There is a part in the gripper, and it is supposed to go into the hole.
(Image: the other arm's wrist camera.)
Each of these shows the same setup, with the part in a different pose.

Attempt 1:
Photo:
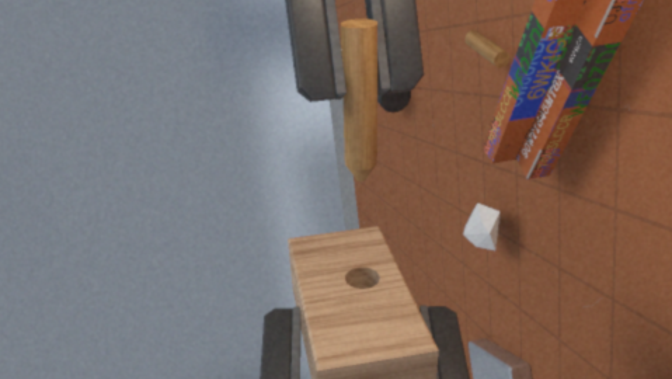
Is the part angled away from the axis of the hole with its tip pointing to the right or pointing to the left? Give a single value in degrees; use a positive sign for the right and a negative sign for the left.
0
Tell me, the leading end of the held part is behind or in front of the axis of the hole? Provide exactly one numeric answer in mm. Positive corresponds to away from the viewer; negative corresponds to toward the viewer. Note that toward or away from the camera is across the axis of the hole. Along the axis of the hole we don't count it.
0.0
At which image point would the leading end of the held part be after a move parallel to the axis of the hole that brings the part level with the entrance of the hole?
[362, 277]

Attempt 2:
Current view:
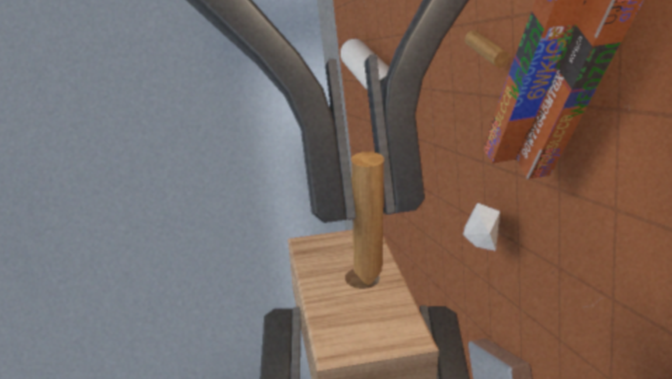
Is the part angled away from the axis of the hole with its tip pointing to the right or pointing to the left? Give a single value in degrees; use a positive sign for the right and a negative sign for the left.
0
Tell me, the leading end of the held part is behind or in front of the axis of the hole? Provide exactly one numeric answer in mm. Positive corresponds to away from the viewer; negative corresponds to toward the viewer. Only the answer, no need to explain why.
-1.7
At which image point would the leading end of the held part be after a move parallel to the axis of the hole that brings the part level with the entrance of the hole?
[368, 282]

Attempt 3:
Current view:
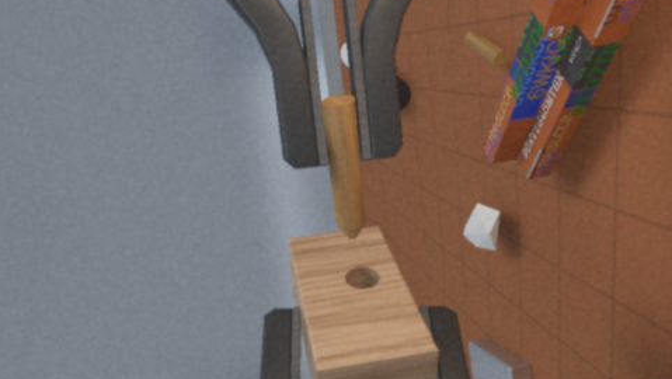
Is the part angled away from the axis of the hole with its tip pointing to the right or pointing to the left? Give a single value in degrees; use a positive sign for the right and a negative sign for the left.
+4
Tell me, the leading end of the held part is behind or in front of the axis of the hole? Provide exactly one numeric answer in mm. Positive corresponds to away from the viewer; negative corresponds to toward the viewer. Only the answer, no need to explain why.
-0.4
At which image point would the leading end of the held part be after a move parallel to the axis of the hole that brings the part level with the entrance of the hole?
[353, 279]

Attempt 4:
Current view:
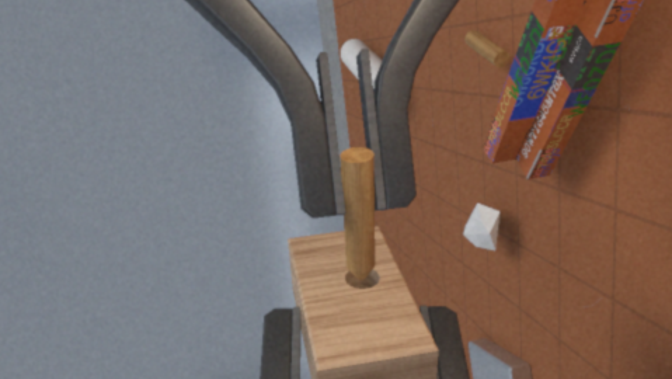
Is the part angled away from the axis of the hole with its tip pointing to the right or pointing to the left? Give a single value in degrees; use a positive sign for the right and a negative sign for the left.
+1
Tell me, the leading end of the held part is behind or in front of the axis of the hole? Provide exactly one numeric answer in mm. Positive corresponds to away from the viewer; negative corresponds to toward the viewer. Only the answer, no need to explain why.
-2.2
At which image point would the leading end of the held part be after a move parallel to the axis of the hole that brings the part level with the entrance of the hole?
[361, 284]
